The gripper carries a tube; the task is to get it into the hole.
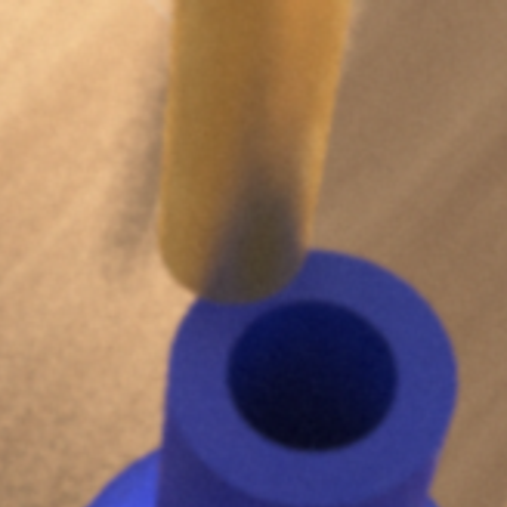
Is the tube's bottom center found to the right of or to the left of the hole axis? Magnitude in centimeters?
0.58 cm left
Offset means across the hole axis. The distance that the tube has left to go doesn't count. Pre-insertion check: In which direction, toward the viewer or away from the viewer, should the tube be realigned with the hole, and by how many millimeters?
Toward the viewer, 8.3 mm
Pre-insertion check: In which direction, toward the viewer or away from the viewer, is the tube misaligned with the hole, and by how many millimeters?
Away from the viewer, 8.3 mm
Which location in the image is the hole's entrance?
(312, 375)
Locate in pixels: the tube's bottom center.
(233, 238)
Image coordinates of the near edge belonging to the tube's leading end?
(222, 304)
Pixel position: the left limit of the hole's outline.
(226, 363)
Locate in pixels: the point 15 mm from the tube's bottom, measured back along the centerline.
(251, 85)
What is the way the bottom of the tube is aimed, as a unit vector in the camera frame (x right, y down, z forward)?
[0.01, 0.32, 0.95]
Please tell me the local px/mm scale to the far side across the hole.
15.2
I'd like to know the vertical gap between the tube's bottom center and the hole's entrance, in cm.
0.02
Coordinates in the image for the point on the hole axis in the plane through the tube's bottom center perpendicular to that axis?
(312, 374)
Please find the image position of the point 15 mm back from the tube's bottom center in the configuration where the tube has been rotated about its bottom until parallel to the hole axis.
(251, 85)
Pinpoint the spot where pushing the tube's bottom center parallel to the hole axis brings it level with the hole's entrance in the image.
(232, 239)
